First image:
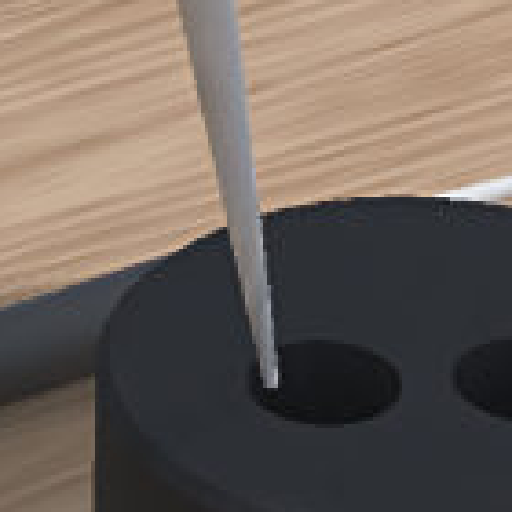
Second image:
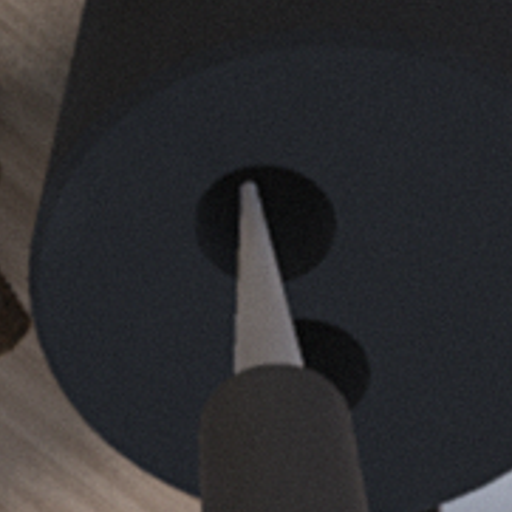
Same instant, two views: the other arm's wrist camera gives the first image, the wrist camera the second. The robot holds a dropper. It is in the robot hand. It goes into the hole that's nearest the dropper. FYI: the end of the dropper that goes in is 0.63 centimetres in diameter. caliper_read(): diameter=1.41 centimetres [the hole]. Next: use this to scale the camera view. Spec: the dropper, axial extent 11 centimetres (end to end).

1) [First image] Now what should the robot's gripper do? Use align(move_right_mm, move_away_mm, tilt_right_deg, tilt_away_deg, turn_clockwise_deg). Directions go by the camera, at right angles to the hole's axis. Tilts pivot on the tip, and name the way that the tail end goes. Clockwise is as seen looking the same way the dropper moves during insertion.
align(4.7, 1.1, 11, -5, 0)
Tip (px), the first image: (271, 384)
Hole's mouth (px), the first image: (323, 382)
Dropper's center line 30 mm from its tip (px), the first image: (219, 75)
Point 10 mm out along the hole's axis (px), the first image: (328, 286)
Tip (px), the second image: (248, 188)
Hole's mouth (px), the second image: (265, 225)
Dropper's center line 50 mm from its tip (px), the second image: (274, 426)
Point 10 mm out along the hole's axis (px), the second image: (262, 283)
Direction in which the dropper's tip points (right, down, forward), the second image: [-0.08, -0.35, 0.93]
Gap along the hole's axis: 0 mm
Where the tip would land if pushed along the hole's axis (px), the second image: (248, 186)
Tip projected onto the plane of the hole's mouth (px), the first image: (271, 386)
